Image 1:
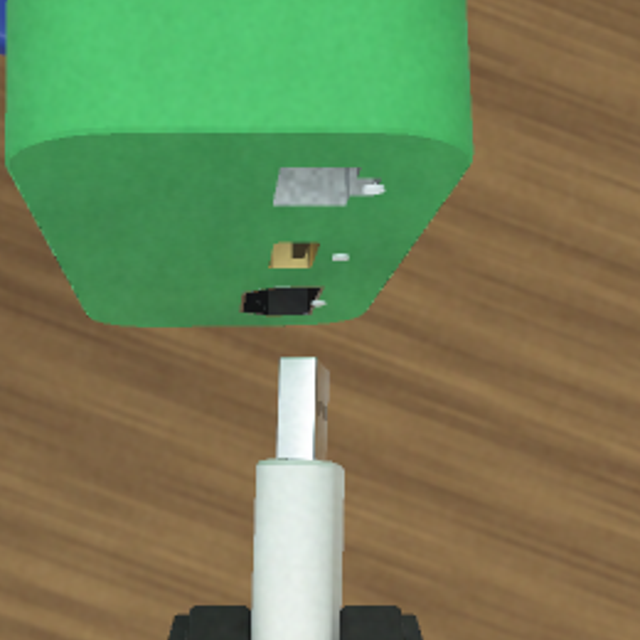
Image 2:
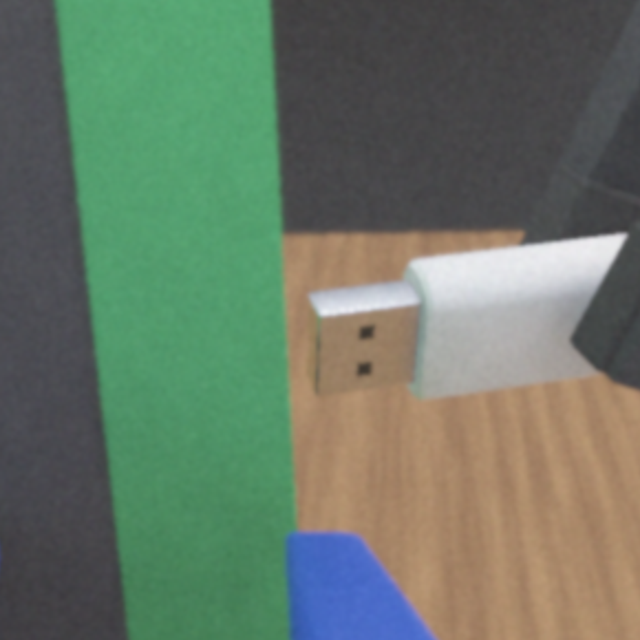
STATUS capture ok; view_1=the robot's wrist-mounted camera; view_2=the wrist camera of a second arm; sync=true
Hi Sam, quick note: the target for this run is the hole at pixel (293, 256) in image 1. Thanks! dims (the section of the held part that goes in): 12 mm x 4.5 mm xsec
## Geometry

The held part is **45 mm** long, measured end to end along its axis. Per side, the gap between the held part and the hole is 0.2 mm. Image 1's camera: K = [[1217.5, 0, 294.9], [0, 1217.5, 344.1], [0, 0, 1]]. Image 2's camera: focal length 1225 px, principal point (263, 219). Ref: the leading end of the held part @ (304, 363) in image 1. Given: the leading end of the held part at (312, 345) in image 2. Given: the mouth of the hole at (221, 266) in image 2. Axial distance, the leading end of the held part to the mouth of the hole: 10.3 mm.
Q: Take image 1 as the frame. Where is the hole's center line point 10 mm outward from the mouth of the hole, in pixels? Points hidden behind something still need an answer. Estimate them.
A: (295, 344)

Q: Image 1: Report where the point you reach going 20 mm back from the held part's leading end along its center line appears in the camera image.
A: (300, 531)

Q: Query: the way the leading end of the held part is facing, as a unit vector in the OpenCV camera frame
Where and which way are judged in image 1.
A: [0.03, -0.99, 0.14]

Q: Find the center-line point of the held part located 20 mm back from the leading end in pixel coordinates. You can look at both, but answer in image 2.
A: (477, 323)

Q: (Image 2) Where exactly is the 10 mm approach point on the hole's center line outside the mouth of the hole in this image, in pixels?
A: (310, 252)

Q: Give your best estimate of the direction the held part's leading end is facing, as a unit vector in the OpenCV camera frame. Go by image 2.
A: [-0.98, 0.11, -0.18]

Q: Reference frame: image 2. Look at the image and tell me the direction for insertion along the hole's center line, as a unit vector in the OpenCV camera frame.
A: [-0.96, 0.14, -0.23]

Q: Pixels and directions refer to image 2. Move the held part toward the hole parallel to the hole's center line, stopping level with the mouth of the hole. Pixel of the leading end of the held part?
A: (224, 360)

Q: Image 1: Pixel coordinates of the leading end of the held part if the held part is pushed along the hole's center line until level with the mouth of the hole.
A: (302, 278)

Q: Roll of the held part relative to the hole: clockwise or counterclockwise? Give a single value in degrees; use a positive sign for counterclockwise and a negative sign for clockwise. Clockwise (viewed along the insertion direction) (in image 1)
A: 12.2

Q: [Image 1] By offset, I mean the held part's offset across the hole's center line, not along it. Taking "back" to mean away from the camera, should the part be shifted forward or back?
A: forward

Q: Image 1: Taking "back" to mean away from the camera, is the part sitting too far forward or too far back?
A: too far back

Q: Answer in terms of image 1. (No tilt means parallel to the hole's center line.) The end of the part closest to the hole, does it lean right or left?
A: It leans right.

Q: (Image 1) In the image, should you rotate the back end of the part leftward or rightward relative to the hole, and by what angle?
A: Rightward, 3.1°

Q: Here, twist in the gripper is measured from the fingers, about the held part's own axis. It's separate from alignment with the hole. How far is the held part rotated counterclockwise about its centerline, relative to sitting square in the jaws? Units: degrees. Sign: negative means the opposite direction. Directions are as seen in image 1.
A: 8.1

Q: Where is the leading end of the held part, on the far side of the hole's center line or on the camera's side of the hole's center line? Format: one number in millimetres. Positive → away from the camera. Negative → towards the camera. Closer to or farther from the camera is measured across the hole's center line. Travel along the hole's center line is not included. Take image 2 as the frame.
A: 7.0

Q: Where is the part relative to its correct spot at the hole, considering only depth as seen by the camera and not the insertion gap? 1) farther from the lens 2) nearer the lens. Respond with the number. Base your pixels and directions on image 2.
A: 1
